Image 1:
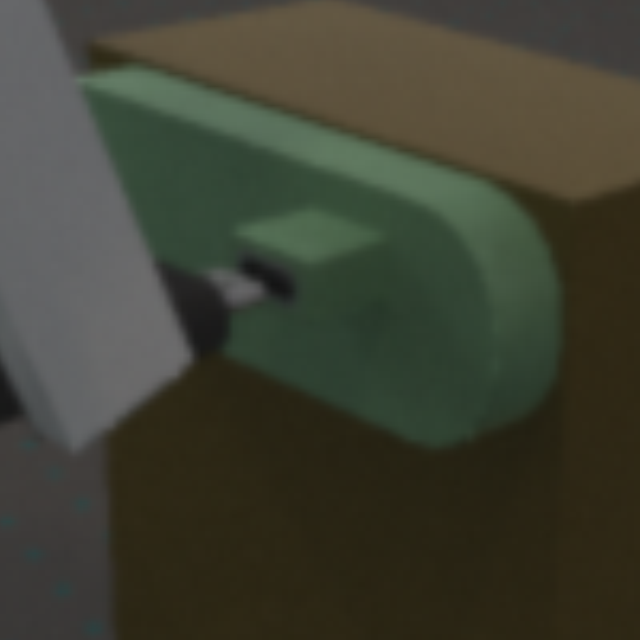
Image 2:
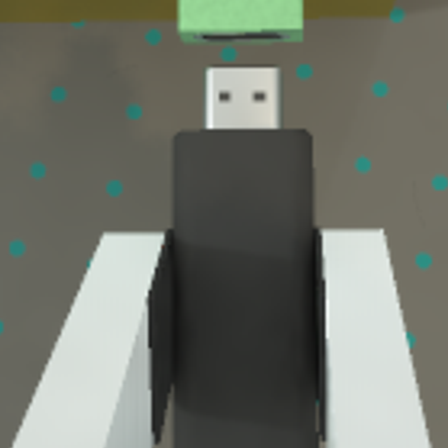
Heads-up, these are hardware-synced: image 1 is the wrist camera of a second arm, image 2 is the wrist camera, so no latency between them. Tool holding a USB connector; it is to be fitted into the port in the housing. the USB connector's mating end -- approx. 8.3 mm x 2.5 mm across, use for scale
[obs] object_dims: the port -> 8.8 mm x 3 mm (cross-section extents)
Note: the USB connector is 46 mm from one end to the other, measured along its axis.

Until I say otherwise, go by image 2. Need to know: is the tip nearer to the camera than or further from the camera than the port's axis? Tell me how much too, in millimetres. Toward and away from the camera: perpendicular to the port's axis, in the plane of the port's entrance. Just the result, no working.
0.0 mm
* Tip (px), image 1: [242, 285]
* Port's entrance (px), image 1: [266, 278]
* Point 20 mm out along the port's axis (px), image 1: [109, 325]
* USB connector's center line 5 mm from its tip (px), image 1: [203, 297]
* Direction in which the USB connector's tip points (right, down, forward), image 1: [0.69, -0.25, 0.67]
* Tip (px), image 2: [242, 67]
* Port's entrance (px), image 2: [242, 36]
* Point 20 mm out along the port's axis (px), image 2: [243, 224]
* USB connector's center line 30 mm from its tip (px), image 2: [244, 354]
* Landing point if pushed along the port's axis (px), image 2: [242, 36]
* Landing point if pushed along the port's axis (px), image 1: [266, 278]
